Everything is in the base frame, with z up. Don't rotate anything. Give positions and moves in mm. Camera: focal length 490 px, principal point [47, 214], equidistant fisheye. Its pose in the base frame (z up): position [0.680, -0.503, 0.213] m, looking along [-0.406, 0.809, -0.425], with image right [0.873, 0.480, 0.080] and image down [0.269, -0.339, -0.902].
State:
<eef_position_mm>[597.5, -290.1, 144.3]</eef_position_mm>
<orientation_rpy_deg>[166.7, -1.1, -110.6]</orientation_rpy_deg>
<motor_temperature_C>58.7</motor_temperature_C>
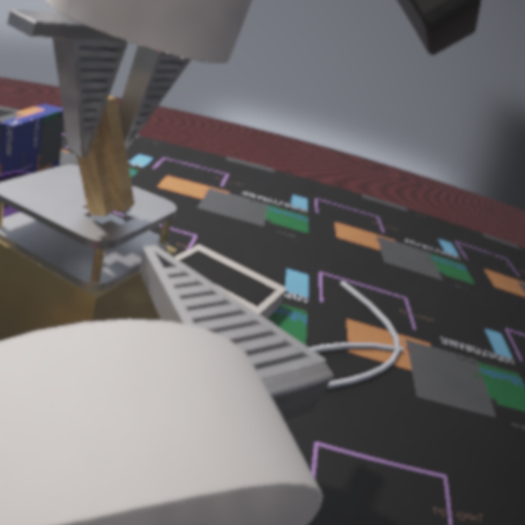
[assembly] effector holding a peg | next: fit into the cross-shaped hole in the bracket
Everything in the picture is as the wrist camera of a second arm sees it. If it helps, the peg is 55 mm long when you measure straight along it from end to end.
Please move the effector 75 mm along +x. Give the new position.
[672.5, -290.1, 144.3]
